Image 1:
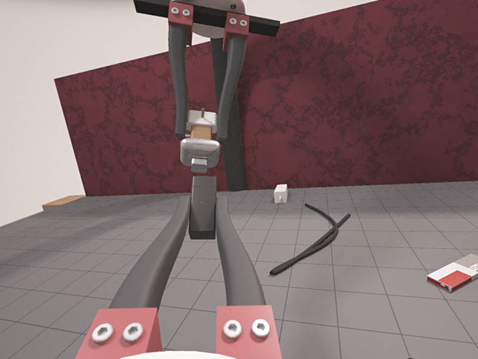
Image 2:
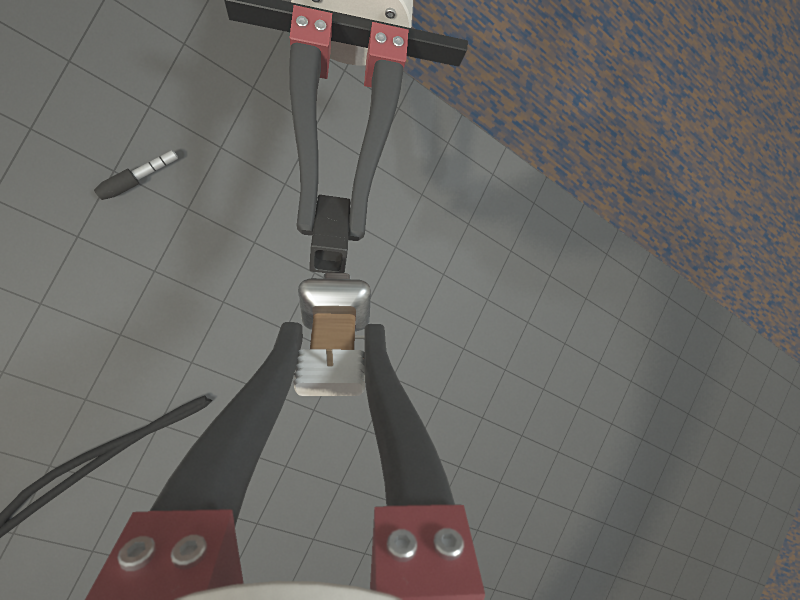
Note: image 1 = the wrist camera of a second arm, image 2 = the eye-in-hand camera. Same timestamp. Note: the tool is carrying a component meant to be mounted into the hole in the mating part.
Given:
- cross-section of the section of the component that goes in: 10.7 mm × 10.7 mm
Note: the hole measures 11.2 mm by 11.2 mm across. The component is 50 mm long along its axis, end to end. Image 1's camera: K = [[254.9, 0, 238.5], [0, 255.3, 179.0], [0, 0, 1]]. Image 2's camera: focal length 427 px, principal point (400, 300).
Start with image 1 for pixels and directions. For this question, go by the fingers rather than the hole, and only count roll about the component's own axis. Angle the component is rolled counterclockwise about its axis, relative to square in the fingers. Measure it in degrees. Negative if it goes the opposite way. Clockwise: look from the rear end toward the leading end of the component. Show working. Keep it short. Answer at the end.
Across its leading end, its midline runs from (191, 168) to (206, 169)
Square in the fingers, that would run from (191, 168) to (206, 169)
So it's rolled about 0°
Final answer: 0
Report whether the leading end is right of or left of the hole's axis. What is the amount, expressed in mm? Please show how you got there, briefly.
Leading end at (199, 168), hole at (205, 182)
Gap along the axis ≈ 10.8 mm
Pushed straight in, it lands at (198, 182)
Its miss has a component of 6.8 px left
Scale that way ≈ 1.54 px/mm
Offset = 6.8 / 1.54 = 4.4 mm
Final answer: 4.4 mm left
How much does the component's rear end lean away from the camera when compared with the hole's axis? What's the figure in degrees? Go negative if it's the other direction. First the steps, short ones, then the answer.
Leading end at (199, 168)
30 mm back along its center line: (201, 134)
If it were straight, that would be at (201, 134)
The difference has a component of 0.0 px toward the camera
At about 0.9 px/mm, that's 0.0 / 0.9 = 0.0 mm
Its rear end leans asin(0.0 / 30) = 0° that way
Final answer: 0
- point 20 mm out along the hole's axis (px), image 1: (206, 157)
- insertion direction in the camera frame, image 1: [0.03, 0.86, -0.52]
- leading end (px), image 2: (337, 281)
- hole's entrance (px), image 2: (328, 261)
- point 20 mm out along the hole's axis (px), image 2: (324, 296)
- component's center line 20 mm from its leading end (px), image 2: (334, 319)
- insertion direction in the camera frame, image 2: [-0.05, -0.75, 0.67]
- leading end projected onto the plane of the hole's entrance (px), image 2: (338, 263)
